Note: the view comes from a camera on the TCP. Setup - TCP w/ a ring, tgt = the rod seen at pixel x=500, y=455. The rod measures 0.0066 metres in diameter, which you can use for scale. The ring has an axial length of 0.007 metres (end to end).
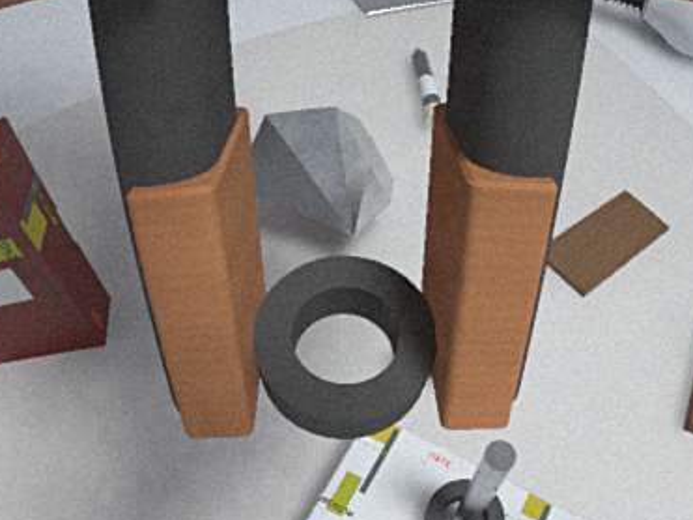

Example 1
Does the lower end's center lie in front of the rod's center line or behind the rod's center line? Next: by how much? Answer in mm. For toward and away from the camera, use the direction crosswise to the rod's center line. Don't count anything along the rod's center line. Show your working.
Lower end at (344,358), rod at (500,455)
Gap along the axis ≈ 43.2 mm
Pushed straight on, it lands at (354,466)
Its miss has a component of 45.8 px toward the viewer
Scale that way ≈ 4.84 px/mm
Offset = 45.8 / 4.84 = 9.5 mm
Answer: in front, 9.5 mm

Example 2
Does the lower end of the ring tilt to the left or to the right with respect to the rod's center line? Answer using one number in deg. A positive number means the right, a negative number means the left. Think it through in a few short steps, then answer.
Lower end at (344,358)
10 mm back along its center line: (346,323)
If it were straight, that would be at (340,316)
The difference has a component of 7.7 px to the right
At about 8.55 px/mm, that's 7.7 / 8.55 = 0.9 mm
Its back end leans asin(0.9 / 10) = 5° that way, so its lower end points to the left
Answer: -5

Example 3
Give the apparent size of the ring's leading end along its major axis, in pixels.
169 px

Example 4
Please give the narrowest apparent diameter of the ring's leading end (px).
154 px

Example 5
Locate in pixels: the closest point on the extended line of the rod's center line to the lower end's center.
(559,346)
